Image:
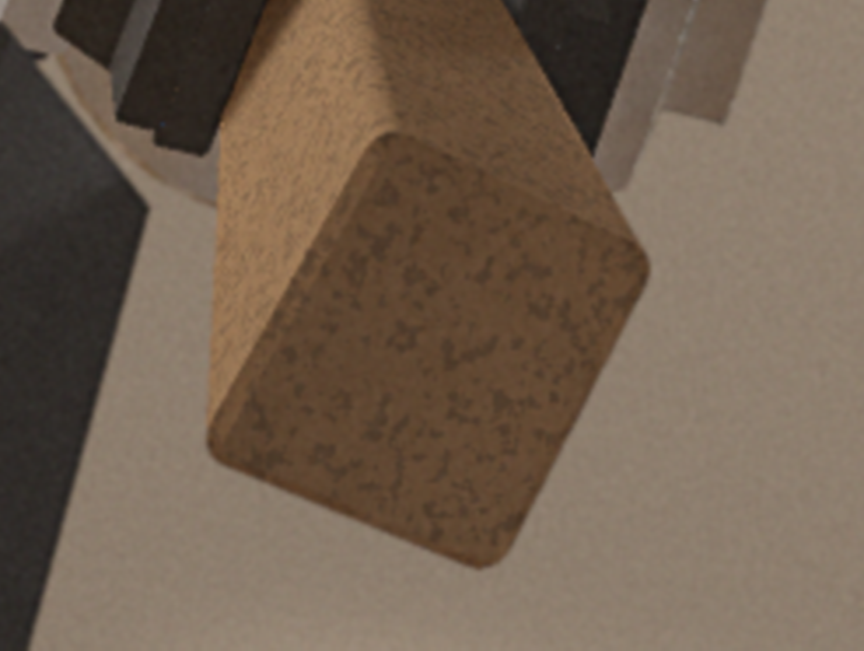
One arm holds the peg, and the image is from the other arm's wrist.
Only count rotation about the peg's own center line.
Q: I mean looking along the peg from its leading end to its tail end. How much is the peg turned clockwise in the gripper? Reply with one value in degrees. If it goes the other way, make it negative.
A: 11
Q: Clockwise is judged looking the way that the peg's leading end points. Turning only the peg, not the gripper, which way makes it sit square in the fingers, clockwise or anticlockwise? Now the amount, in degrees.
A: clockwise, 11 degrees
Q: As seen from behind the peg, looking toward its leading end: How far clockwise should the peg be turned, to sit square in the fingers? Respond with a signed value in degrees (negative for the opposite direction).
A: 11
